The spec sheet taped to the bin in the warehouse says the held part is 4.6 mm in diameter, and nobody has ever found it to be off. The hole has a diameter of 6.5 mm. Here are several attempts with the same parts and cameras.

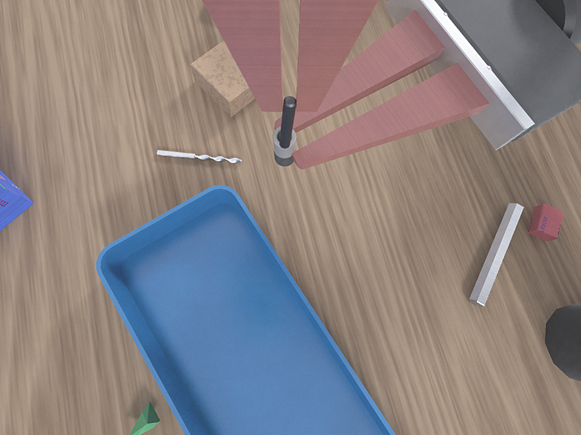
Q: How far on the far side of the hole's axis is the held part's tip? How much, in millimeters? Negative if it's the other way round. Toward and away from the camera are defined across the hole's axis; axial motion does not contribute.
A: -5
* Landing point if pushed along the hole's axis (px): [284, 146]

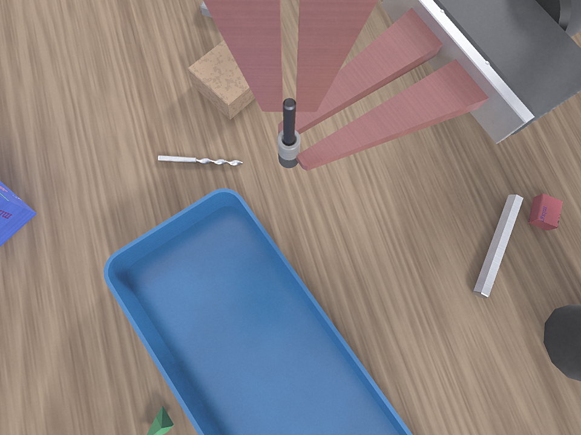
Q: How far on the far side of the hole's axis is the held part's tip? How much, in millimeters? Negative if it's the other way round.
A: -1
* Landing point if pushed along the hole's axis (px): [288, 141]

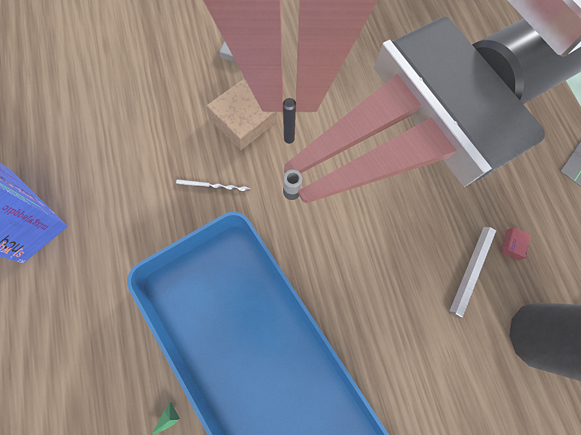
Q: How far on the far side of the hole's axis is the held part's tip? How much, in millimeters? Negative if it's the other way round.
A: +1
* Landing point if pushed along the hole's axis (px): [287, 176]

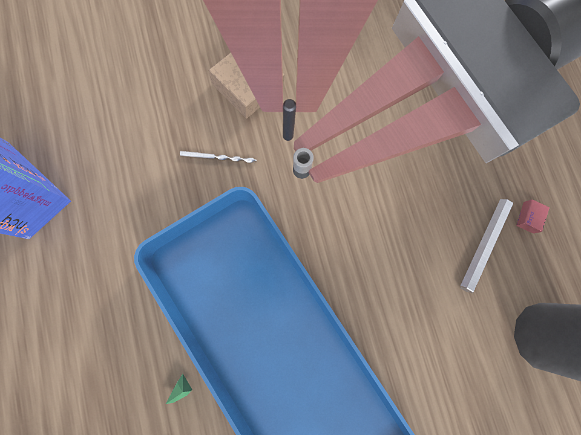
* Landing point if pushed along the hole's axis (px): [288, 156]

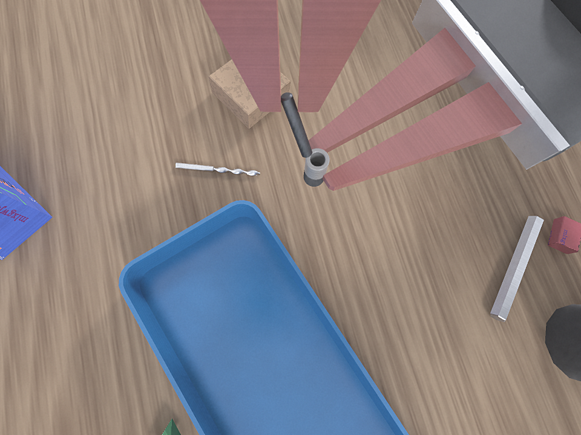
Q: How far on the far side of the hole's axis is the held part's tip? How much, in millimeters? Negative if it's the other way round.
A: -1
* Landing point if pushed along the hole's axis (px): [306, 159]

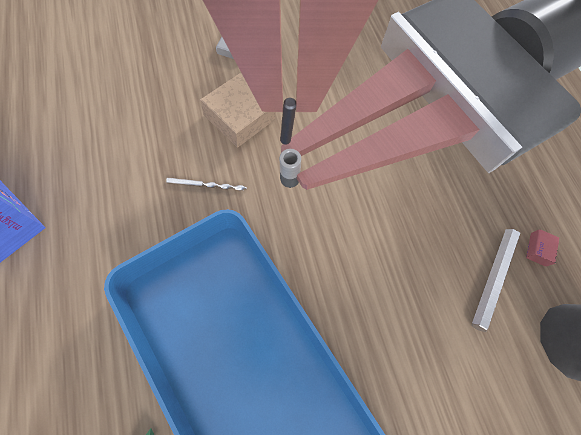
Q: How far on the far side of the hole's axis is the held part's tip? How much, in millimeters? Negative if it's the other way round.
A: +1
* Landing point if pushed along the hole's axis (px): [285, 156]

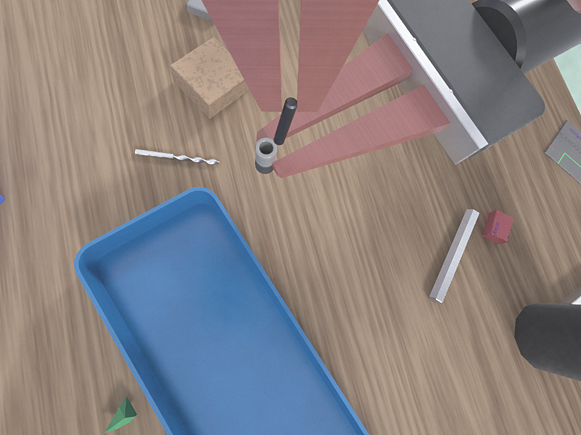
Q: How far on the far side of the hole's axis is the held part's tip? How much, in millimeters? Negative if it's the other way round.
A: -2
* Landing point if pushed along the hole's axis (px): [276, 153]

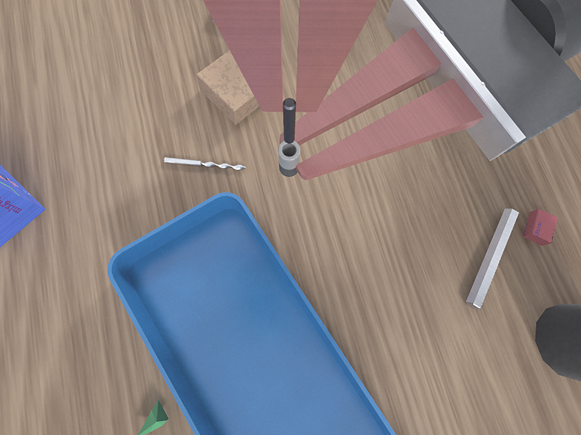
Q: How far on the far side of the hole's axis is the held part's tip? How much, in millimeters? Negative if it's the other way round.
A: 0
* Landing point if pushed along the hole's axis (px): [289, 149]
